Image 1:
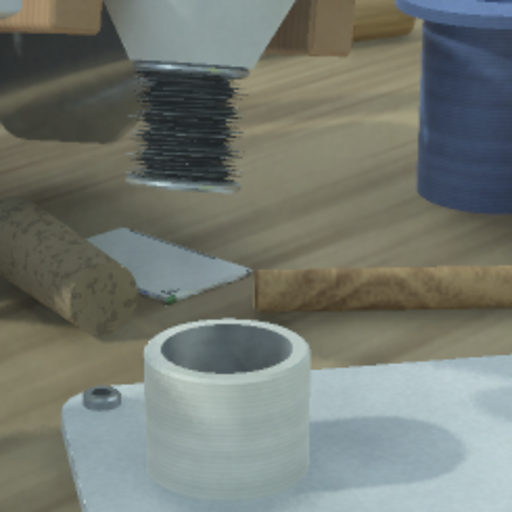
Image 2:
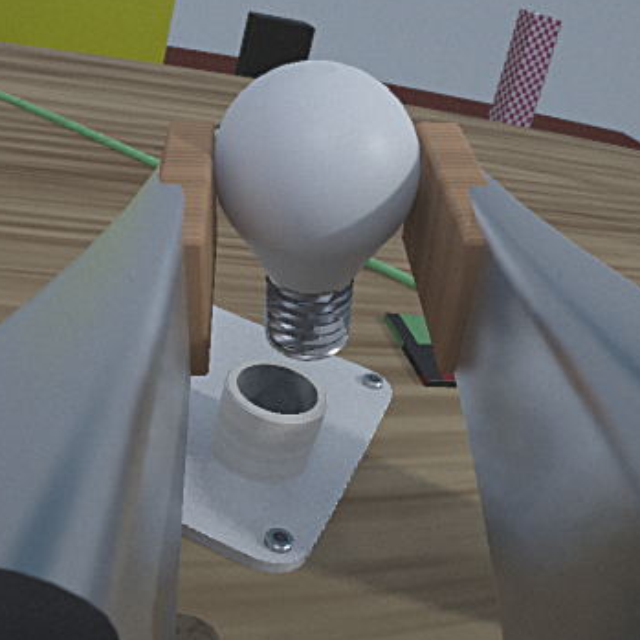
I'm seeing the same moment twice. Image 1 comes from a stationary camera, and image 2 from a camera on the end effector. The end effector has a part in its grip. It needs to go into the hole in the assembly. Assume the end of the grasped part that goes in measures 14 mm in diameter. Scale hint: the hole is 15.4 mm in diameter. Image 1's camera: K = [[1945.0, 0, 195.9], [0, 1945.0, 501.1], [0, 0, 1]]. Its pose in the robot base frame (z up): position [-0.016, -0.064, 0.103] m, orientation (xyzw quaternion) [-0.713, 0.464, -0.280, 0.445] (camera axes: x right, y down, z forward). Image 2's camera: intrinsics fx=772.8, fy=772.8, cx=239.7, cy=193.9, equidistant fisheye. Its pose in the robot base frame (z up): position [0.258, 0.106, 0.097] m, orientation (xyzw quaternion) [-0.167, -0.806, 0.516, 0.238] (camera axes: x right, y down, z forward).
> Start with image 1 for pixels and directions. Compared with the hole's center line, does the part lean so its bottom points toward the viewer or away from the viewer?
Toward

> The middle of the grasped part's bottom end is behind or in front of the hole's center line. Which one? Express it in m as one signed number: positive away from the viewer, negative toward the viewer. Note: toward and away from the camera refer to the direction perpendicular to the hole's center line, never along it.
0.0067

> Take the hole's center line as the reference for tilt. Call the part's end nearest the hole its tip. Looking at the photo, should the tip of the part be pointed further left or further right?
It should be pointed further right.

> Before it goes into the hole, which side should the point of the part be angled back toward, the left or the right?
It should be angled back toward the right.
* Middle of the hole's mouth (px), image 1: (226, 348)
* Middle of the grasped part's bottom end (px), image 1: (183, 188)
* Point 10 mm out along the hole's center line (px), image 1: (226, 266)
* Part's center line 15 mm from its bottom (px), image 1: (192, 55)
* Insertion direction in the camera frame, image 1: [0.01, 0.89, 0.45]
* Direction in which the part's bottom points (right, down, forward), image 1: [-0.07, 0.98, 0.20]
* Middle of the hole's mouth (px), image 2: (277, 388)
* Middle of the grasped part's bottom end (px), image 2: (306, 334)
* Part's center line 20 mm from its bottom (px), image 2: (312, 232)
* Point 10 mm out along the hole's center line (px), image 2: (291, 343)
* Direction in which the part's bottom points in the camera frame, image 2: [0.00, 0.86, 0.51]
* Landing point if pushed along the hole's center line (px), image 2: (281, 416)
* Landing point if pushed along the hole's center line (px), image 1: (185, 327)

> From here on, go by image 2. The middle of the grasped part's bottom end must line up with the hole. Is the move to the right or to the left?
Left

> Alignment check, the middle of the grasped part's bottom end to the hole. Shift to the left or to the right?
Left
